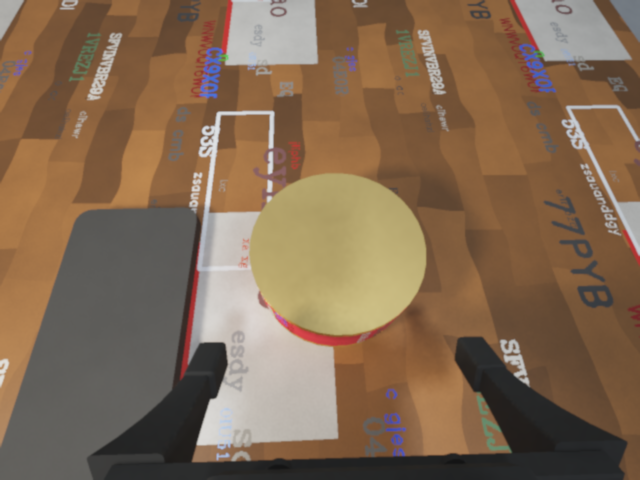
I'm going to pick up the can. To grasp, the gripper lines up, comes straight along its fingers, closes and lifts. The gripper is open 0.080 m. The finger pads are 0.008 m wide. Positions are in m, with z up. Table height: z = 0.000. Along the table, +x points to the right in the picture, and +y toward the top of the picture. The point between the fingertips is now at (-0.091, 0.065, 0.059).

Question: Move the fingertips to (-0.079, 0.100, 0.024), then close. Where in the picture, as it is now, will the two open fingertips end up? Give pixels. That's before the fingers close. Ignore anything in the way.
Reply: (277, 288) and (440, 285)

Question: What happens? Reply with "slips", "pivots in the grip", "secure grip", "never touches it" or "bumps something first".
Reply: bumps something first

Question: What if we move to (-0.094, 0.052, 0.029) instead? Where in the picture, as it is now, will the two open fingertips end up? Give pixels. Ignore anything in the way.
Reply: (233, 396) and (427, 391)

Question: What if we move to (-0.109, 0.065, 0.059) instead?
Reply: (174, 355) and (404, 350)

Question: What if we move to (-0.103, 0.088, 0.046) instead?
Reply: (211, 299) and (404, 296)
